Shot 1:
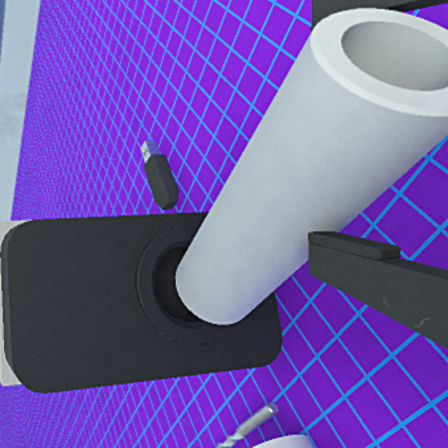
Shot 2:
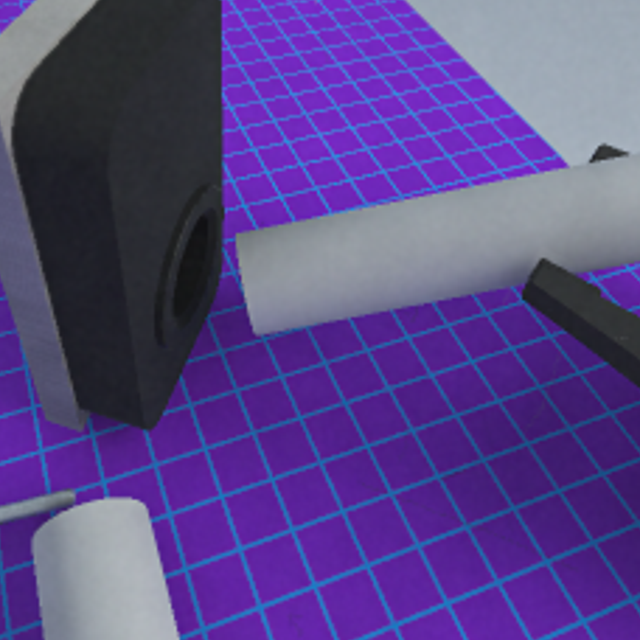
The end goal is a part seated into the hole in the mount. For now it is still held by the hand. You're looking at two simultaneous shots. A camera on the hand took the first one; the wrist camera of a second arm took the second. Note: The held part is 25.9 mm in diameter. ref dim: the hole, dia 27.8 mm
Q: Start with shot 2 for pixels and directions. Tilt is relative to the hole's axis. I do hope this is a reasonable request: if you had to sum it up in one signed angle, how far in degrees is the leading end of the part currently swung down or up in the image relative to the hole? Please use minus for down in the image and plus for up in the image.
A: -26°

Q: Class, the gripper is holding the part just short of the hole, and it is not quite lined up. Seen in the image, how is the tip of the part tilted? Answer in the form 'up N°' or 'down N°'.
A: down 26°

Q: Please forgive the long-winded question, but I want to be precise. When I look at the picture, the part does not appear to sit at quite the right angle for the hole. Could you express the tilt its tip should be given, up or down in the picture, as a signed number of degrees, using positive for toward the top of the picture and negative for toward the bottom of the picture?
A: +26°

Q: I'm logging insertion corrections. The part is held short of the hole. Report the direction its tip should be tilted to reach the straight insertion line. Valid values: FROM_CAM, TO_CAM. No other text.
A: FROM_CAM

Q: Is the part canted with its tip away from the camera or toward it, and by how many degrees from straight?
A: Tip toward the camera, 6°
